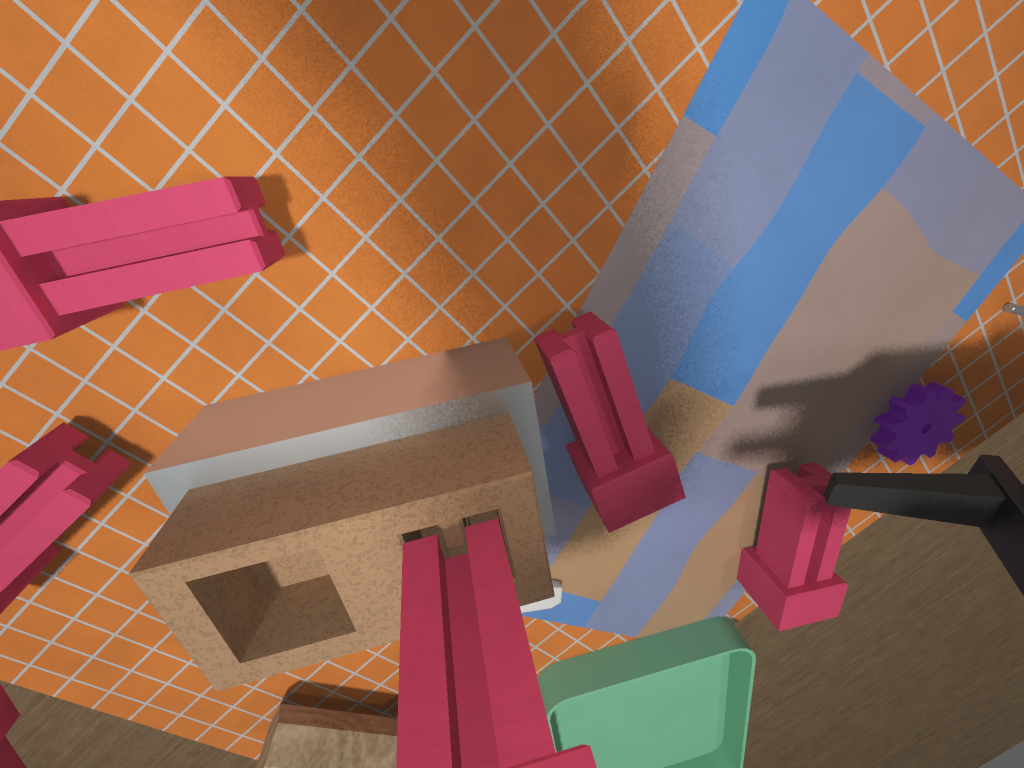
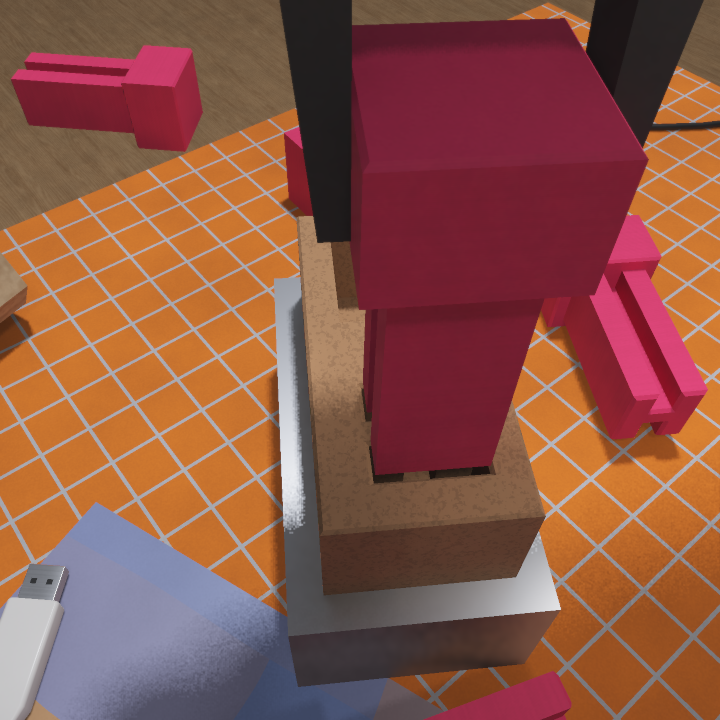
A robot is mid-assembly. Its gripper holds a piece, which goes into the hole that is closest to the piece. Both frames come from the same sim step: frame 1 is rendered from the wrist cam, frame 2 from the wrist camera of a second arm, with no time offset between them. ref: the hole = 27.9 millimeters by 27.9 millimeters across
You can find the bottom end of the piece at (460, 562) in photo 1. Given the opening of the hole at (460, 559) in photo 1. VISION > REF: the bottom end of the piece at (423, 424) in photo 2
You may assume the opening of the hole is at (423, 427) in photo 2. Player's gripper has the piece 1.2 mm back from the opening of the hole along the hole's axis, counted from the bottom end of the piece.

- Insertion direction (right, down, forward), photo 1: [-0.18, -0.41, 0.90]
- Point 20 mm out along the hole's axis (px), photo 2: (431, 377)
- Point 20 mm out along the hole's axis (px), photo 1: (467, 617)
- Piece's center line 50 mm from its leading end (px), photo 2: (447, 277)
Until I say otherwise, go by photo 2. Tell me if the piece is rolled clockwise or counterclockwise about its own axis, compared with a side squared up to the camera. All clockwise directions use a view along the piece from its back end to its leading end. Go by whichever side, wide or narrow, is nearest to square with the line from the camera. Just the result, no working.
Counterclockwise
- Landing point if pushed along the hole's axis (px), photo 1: (460, 559)
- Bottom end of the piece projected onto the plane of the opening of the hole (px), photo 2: (423, 427)
